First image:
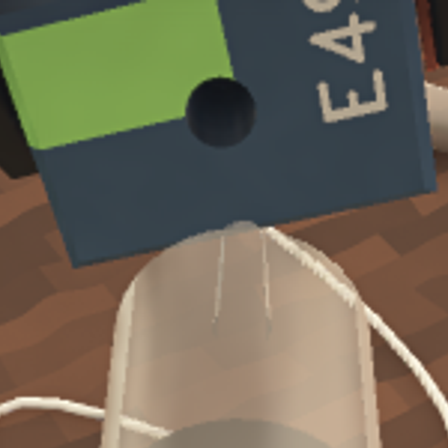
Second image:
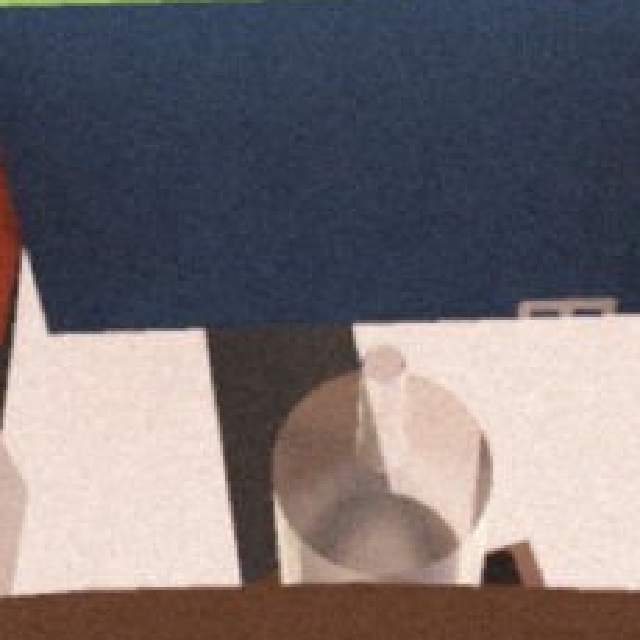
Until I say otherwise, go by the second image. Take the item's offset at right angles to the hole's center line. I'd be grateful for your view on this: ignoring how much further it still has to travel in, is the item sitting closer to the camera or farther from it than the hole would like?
farther
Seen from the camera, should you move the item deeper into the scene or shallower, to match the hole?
Shallower
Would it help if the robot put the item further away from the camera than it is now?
No
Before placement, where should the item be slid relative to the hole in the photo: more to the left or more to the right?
It should be slid more to the left.
